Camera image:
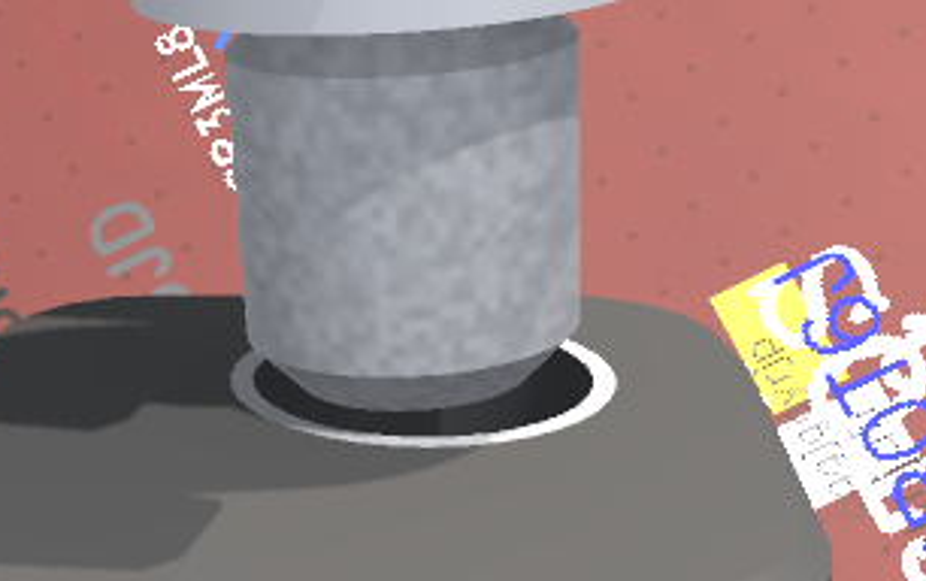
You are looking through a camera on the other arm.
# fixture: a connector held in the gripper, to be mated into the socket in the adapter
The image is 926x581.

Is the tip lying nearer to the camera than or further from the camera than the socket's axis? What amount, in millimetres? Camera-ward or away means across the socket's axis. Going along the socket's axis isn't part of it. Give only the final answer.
Nearer, 2 mm
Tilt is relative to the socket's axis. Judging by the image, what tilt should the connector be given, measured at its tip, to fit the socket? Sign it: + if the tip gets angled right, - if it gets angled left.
-3°
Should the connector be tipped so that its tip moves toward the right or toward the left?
Its tip should move toward the left.
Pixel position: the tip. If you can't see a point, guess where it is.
(415, 371)
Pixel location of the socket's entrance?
(422, 377)
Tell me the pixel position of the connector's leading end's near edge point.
(414, 410)
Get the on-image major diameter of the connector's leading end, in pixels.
229 px
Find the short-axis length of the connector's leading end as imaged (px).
73 px
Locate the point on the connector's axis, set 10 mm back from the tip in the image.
(403, 101)
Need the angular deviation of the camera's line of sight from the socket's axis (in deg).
71 degrees
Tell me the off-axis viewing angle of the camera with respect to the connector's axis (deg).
72 degrees
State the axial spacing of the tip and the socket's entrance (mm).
1 mm
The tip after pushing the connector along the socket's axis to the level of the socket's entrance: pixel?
(414, 390)
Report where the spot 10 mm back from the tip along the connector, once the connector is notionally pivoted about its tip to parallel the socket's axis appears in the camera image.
(419, 102)
